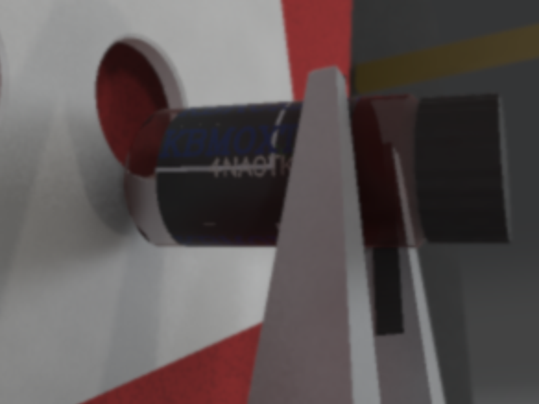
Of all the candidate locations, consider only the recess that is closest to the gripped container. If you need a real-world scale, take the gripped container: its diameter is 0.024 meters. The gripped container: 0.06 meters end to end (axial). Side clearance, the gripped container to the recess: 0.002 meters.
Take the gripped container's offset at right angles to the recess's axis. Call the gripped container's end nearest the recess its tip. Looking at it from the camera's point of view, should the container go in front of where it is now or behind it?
behind
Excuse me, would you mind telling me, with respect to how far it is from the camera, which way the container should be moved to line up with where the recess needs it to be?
Farther from the camera
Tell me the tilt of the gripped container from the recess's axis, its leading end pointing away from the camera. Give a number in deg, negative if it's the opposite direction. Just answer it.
-1
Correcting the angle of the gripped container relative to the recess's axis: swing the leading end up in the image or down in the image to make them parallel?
down
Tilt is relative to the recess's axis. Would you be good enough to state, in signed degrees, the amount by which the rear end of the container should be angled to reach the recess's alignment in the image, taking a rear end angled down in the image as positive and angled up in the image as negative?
-8°
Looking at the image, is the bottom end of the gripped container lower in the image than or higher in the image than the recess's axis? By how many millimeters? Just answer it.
lower, 13.3 mm
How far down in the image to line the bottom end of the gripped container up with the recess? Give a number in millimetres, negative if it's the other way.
-13.3
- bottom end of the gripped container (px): x=158, y=176
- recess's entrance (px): x=147, y=106
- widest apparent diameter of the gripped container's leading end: 114 px
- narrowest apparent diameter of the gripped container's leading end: 63 px
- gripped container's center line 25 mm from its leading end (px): x=289, y=172
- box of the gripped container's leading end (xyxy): [123, 120, 187, 234]
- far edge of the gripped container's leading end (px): x=187, y=167
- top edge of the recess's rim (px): x=134, y=36
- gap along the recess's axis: 5.6 mm
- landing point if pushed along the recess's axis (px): x=131, y=181
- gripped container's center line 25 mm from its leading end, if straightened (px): x=285, y=153
